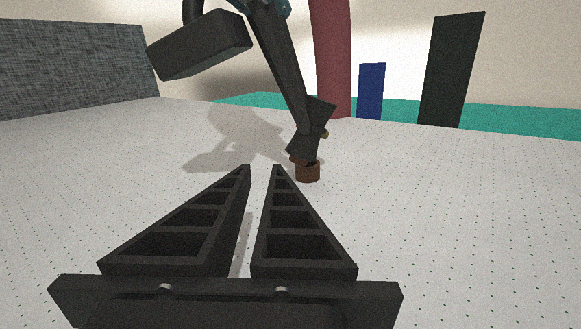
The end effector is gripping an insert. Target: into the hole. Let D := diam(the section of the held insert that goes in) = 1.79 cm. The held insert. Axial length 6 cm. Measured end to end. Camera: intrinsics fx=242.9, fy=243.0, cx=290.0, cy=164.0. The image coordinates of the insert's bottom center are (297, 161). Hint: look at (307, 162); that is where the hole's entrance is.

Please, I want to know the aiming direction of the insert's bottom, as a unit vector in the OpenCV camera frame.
[-0.33, 0.89, 0.32]
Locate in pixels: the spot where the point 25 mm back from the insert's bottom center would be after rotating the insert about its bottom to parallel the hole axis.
(296, 136)
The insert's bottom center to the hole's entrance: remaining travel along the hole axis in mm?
6 mm
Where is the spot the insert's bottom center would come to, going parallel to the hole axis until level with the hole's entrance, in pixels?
(297, 167)
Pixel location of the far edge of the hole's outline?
(306, 158)
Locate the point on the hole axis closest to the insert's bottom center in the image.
(307, 157)
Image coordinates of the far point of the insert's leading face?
(297, 159)
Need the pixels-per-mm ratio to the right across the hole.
1.0
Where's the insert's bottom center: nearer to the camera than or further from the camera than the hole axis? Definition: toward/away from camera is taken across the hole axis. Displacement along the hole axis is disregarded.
Nearer
